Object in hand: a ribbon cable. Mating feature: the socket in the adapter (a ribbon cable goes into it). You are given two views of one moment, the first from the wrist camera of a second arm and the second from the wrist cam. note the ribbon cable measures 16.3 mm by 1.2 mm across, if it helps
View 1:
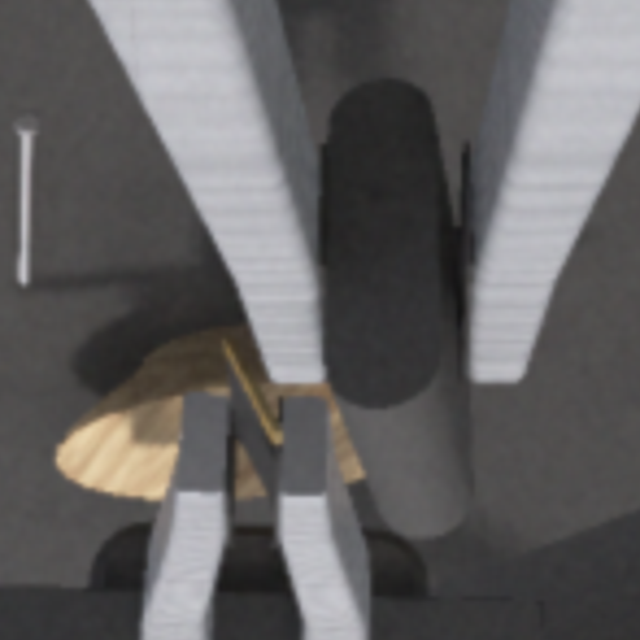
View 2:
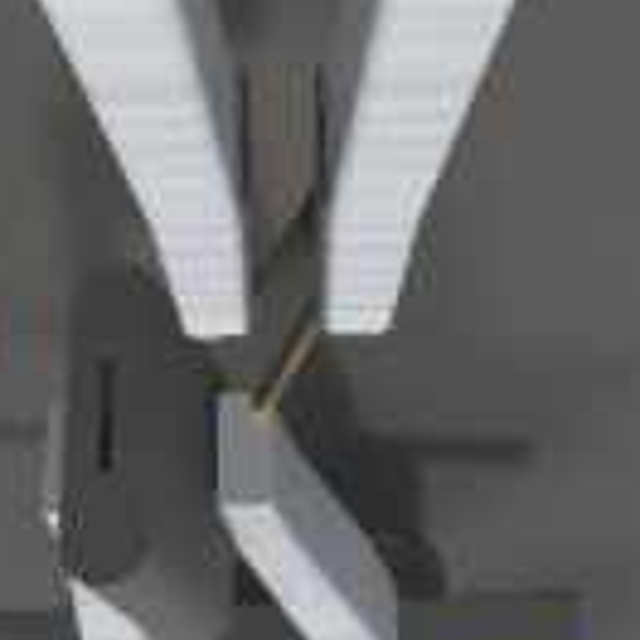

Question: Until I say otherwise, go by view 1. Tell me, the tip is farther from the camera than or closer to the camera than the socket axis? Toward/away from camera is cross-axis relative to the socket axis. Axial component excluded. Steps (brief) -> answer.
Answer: View 1: tip at x=253, y=384, socket at x=428, y=374
View 2: tip at x=286, y=372, socket at x=104, y=408
Let g be the gap along the axis, d the offset away from view 1's camera, and s the offset to the right in view 1
s ≈ -23.0 mm
In view 1 it looks -4.9 mm out along the axis: 0.49 g - 0.86 d - 0.11 s = -4.9
In view 2 it looks -12.5 mm out along the axis: 0.5 g + 0.43 d + 0.75 s = -12.5
Solving: g = 1.4 mm, d = 9.4 mm
=> farther

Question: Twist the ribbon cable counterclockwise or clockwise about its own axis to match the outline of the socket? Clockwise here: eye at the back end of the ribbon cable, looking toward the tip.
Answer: counterclockwise

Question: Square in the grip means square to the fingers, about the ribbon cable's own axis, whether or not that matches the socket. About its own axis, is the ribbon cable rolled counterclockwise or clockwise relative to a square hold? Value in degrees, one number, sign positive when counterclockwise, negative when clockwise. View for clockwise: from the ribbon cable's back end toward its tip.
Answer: -28

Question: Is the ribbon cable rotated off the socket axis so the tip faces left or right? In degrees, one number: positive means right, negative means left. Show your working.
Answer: Tip at x=253, y=384
30 mm back along its center line: x=254, y=462
If it were straight, that would be at x=297, y=473
The difference has a component of 36.9 px left
At about 6.33 px/mm, that's 36.9 / 6.33 = 5.8 mm
Its back end leans asin(5.8 / 30) = 11° that way, so its tip points right
=> +11

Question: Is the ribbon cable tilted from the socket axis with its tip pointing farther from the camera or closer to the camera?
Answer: closer

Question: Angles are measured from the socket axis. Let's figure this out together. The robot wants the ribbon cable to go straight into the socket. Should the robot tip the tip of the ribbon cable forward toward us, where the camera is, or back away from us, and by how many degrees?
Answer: Back away from us, 8 degrees.
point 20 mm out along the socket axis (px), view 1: x=445, y=438
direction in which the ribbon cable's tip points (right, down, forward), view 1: [0.09, -0.45, -0.89]
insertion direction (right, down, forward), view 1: [-0.15, -0.50, -0.85]
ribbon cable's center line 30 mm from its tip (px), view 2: x=284, y=247
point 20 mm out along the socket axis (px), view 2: x=47, y=347
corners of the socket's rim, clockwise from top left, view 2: x=99, y=348, x=115, y=346, x=110, y=470, x=94, y=471
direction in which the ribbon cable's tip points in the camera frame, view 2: [0.02, 0.52, 0.86]
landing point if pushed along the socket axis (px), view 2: x=289, y=377
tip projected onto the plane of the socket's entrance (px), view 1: x=250, y=378

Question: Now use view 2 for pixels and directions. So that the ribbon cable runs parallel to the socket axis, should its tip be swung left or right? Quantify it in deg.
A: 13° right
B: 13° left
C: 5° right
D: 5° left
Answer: A

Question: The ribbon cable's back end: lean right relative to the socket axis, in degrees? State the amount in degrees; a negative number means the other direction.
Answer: +13
